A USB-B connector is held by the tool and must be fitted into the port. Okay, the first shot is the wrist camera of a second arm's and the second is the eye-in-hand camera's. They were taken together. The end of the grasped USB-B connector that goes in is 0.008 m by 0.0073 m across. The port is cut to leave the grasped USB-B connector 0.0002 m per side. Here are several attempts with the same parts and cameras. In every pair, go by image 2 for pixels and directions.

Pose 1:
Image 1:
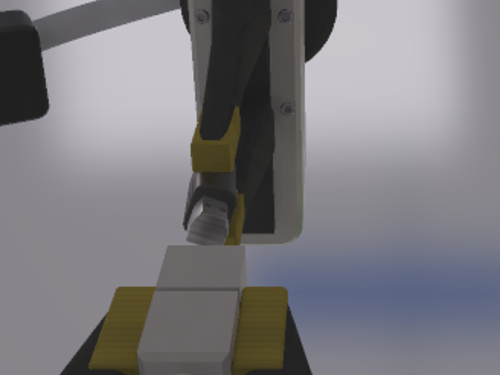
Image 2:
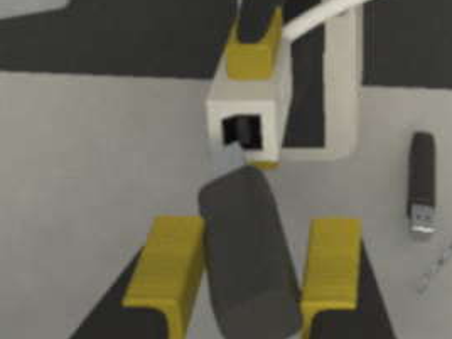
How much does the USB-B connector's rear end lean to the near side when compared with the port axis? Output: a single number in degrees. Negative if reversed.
11
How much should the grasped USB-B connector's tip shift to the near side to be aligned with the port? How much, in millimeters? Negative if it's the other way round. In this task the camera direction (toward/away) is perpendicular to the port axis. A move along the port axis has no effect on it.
-1.6
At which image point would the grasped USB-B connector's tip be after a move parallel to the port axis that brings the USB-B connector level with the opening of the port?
(240, 125)
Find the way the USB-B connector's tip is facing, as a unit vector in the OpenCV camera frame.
[-0.25, -0.33, 0.91]

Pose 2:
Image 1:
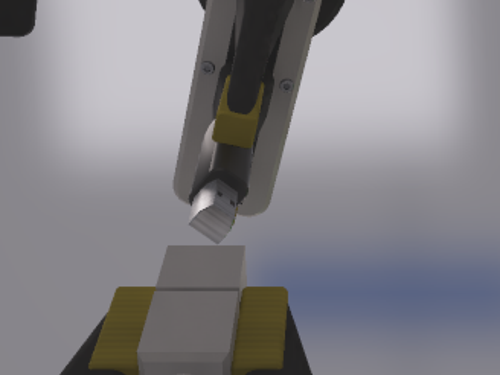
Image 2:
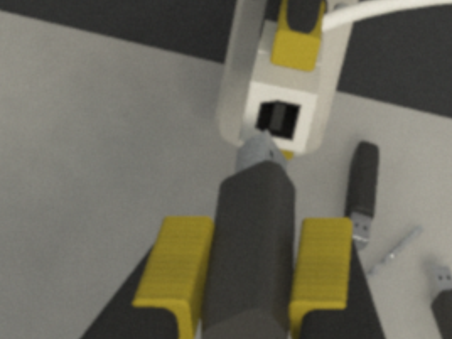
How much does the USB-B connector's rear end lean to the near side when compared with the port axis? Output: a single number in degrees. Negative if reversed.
2
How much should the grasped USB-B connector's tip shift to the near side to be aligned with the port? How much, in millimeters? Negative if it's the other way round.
-0.8
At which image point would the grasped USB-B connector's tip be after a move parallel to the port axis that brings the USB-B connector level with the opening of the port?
(268, 113)
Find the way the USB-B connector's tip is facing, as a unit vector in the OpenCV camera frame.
[-0.08, -0.43, 0.90]
